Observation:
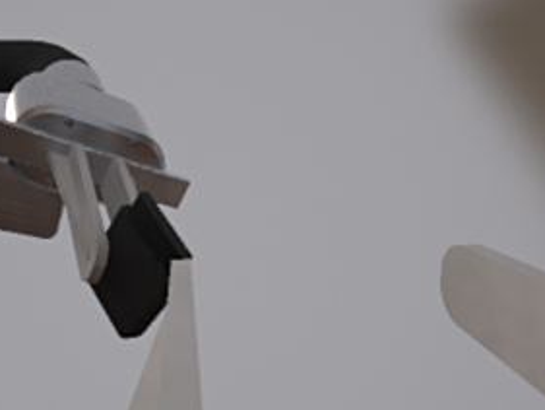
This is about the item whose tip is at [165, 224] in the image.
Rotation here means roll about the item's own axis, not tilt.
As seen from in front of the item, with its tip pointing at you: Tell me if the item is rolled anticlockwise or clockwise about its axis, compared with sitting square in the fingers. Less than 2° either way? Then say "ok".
anticlockwise

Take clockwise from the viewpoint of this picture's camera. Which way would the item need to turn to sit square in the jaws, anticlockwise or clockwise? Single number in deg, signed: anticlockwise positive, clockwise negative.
-28
